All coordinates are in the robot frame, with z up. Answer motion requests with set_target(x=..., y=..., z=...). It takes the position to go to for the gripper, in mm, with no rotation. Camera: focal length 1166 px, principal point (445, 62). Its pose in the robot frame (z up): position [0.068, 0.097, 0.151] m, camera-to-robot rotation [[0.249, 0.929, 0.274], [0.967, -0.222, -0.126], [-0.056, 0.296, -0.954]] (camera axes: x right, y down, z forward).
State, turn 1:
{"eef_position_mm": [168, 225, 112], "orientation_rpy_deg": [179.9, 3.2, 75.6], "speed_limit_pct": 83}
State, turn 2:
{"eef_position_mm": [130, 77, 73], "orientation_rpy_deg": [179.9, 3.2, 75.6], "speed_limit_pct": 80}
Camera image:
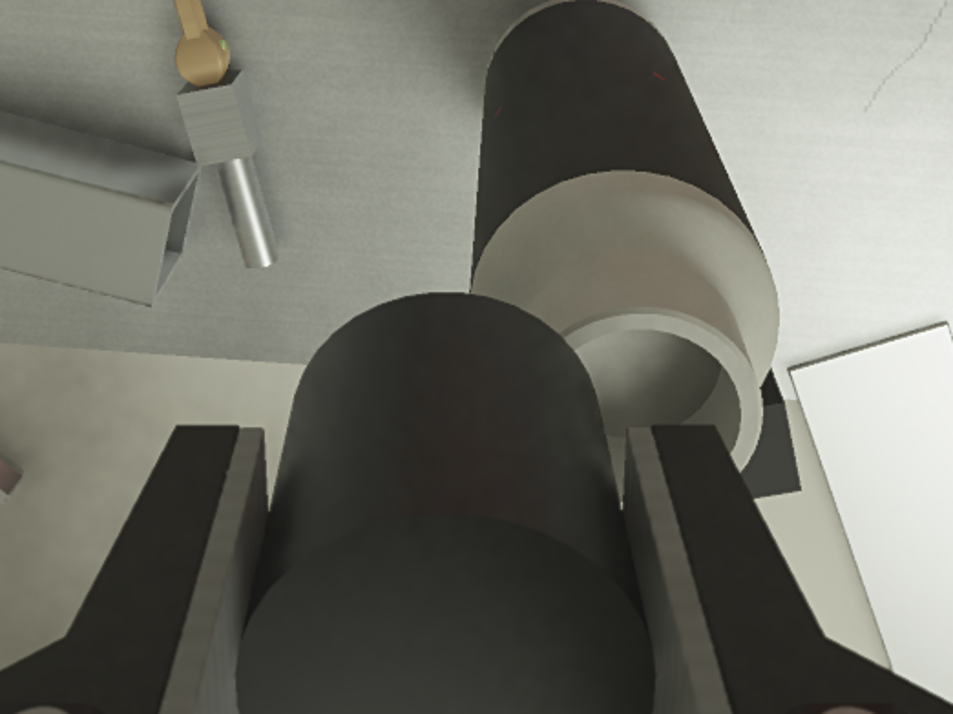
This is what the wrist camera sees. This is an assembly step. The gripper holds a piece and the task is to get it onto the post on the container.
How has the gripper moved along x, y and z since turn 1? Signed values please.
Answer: [-38, -148, -39]
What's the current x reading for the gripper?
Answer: 130
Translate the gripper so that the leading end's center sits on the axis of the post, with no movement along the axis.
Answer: set_target(x=135, y=94, z=73)
